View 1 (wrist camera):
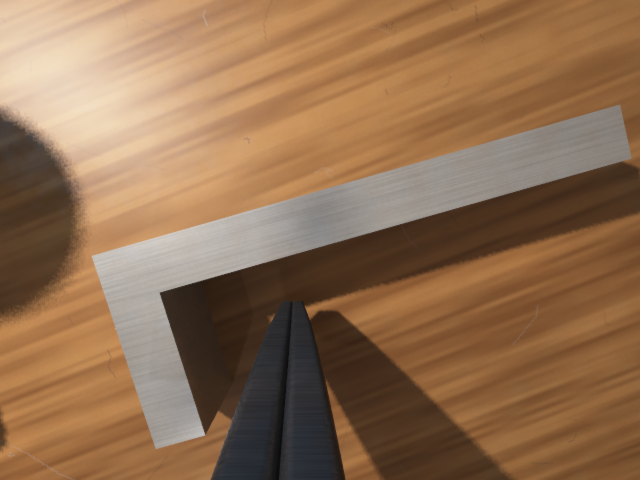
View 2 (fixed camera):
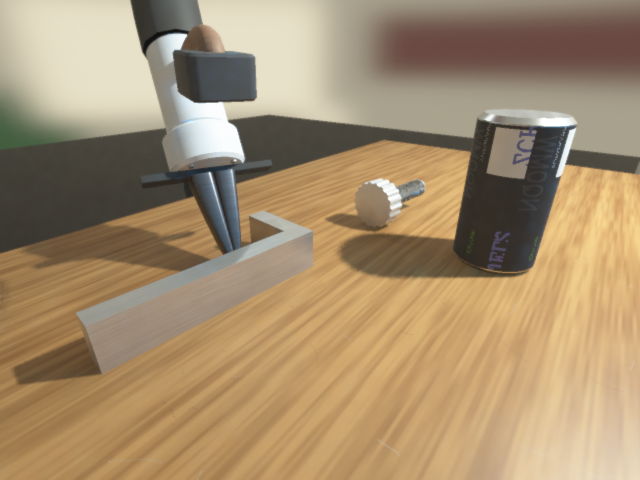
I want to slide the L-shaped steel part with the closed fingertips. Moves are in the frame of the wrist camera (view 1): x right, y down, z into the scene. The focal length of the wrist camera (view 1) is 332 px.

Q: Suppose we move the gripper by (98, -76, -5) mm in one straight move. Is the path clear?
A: No.
